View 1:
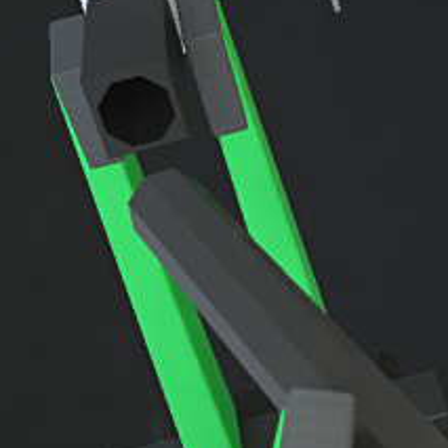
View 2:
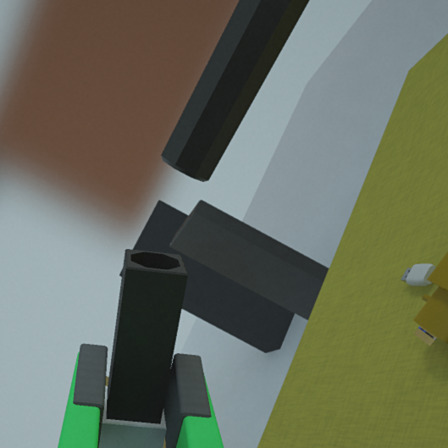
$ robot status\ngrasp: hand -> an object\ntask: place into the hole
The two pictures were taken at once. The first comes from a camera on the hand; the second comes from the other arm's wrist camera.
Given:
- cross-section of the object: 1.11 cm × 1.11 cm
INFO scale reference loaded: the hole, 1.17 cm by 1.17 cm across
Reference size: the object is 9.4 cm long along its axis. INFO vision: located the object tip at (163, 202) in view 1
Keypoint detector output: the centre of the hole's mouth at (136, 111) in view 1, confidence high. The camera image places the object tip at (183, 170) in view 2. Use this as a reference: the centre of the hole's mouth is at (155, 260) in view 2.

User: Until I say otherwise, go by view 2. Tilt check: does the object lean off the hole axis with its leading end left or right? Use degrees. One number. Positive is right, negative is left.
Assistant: -19
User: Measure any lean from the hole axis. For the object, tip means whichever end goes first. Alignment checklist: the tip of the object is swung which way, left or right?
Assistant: left
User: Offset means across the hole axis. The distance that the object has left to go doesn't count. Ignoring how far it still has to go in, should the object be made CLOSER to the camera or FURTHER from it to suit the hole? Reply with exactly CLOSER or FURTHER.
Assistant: FURTHER
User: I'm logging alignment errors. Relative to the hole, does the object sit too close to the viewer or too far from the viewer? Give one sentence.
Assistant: It sits too close to the viewer.
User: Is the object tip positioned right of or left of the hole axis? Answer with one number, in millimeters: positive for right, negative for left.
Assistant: 3
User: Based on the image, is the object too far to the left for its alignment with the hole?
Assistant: No
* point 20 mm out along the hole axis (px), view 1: (137, 166)
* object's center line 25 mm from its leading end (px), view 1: (228, 276)
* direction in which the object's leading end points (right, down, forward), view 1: [-0.48, -0.46, 0.74]
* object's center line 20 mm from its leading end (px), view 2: (233, 76)
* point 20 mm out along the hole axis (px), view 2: (168, 175)
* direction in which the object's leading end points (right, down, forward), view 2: [-0.44, 0.81, 0.40]
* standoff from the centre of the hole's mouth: 22 mm
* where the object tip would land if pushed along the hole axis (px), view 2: (166, 269)
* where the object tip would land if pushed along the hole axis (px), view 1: (160, 139)
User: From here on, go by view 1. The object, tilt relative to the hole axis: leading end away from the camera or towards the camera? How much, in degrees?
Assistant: 3° away
